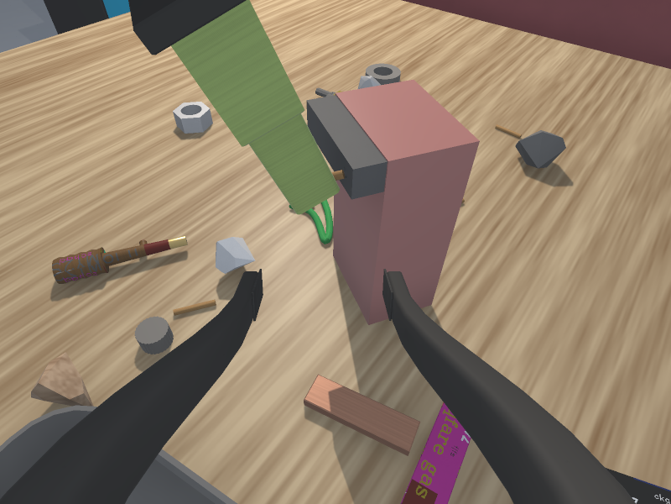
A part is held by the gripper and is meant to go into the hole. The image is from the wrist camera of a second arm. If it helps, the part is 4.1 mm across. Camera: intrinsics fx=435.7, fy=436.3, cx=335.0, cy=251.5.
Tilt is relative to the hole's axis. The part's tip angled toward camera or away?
toward
